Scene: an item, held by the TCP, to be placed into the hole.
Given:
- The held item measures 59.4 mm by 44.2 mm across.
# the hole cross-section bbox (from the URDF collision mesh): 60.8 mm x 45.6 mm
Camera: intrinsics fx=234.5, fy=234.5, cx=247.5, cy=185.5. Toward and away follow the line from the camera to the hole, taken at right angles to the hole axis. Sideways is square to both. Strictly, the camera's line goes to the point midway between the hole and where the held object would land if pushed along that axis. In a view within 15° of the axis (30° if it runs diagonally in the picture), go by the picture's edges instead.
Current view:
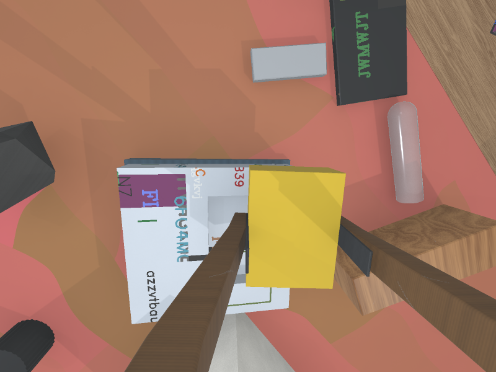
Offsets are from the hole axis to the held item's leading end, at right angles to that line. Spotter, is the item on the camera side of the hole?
Yes
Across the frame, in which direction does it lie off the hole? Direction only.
right
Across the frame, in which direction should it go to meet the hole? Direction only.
left
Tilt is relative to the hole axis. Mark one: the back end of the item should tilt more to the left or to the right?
right
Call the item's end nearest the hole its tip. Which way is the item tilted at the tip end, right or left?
Right
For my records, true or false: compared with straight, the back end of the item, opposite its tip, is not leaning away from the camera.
True
